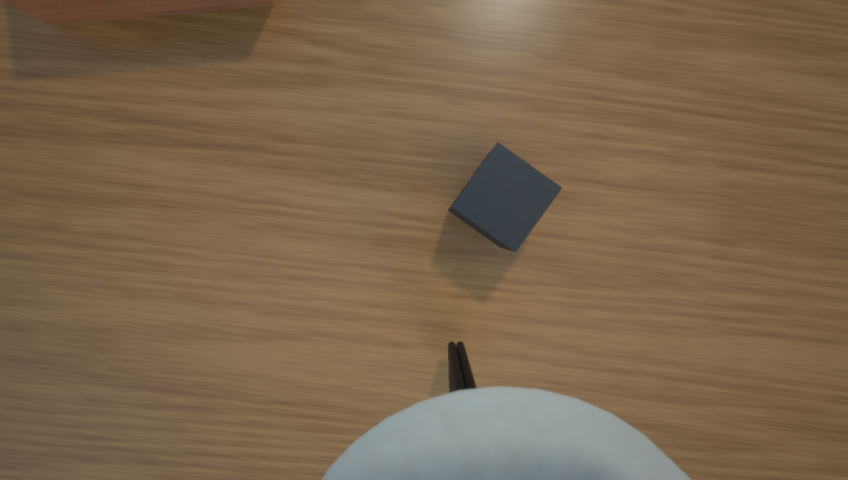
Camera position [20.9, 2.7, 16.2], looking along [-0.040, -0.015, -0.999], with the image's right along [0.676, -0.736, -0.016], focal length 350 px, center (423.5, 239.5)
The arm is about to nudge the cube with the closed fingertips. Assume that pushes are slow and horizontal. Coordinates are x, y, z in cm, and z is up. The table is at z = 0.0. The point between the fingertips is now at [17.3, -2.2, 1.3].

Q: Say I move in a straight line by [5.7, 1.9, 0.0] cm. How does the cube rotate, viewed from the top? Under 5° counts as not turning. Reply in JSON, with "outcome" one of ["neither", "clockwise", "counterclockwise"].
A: {"outcome": "counterclockwise"}
